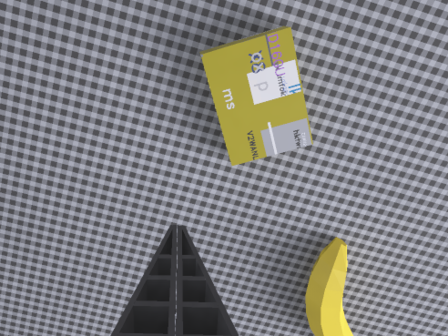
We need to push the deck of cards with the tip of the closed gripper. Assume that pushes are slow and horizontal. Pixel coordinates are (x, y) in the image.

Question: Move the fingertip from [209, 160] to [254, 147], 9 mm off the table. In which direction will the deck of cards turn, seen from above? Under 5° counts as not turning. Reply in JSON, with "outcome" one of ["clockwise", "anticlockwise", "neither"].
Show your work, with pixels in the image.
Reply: In the image, it goes mostly right.
The center of mass is at [256, 98].
The push's line passes below the center of mass.
Pushing right, below the center of mass, turns it counterclockwise.
Answer: {"outcome": "anticlockwise"}
